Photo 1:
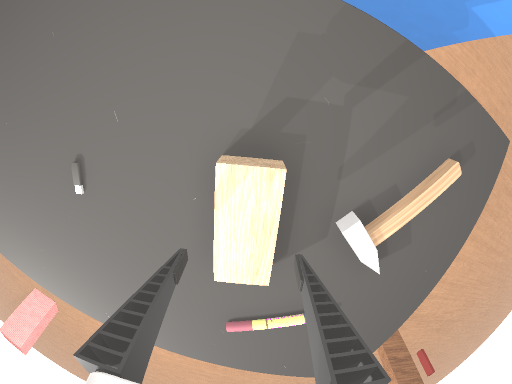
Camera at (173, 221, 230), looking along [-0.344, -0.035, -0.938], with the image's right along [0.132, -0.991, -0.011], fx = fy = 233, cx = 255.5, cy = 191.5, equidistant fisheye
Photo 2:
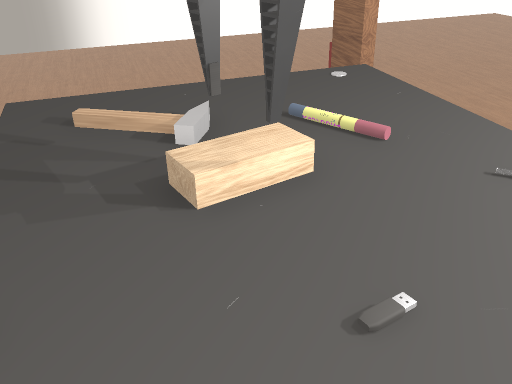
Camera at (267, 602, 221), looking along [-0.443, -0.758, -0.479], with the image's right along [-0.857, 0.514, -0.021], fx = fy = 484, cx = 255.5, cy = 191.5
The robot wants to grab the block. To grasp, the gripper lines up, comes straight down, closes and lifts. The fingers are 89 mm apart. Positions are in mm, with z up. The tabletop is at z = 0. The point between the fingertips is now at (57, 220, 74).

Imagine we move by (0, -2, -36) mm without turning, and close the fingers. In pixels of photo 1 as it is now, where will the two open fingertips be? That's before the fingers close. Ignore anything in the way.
(199, 233) and (291, 237)

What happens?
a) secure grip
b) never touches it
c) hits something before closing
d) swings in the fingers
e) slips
b
